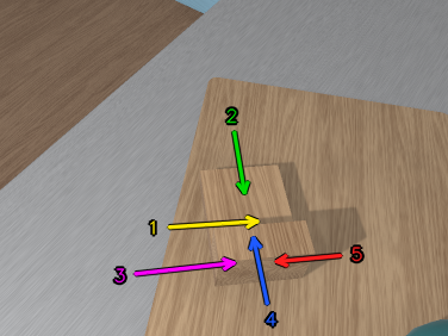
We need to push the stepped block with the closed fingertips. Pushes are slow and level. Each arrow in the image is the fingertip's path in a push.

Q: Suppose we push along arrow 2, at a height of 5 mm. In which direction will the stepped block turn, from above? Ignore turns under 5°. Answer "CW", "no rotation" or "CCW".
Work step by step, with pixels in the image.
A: The push goes from (234, 132) to (244, 192).
In the image, it goes mostly down.
The center of mass is at (252, 230). Projected to the push's height, it's at (250, 235).
The push's line passes through the center of mass.
Pushing down, through the center of mass, slides it with almost no turn.
Answer: no rotation
